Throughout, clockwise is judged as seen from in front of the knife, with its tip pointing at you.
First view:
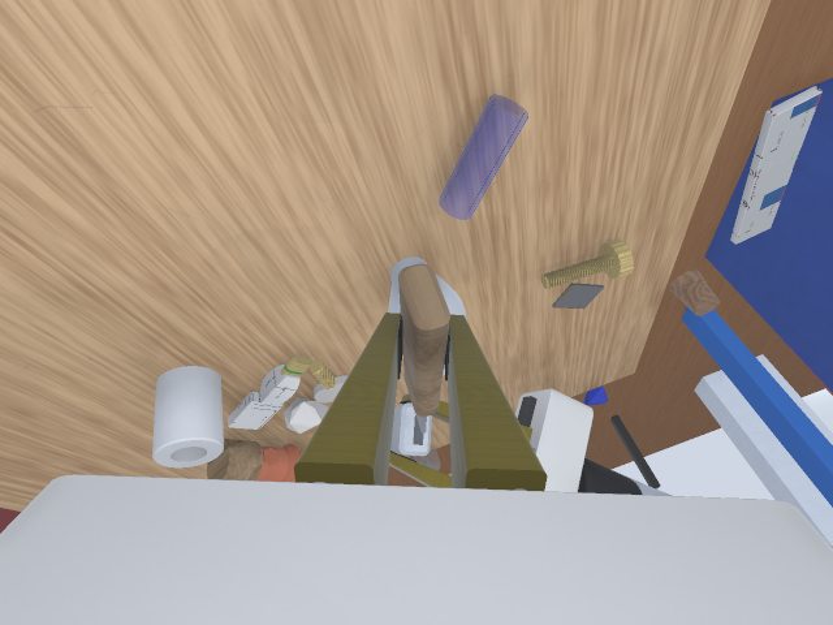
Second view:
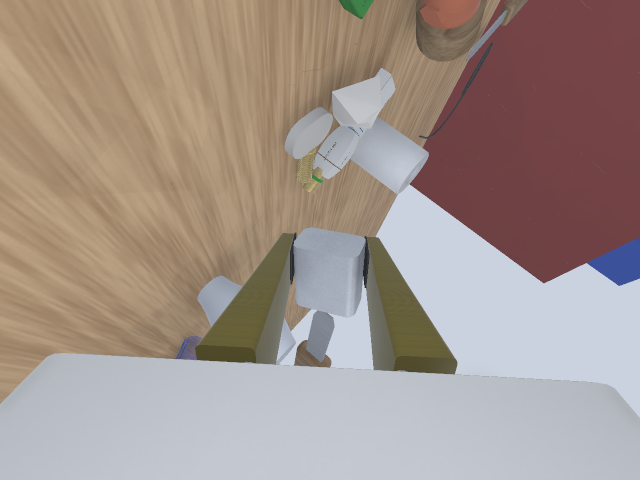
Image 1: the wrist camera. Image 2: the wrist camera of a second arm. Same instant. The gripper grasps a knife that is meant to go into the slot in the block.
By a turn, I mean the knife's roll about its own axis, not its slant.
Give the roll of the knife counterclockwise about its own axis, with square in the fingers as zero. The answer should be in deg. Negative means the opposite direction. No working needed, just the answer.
-19
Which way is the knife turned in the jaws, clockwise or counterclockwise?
Clockwise
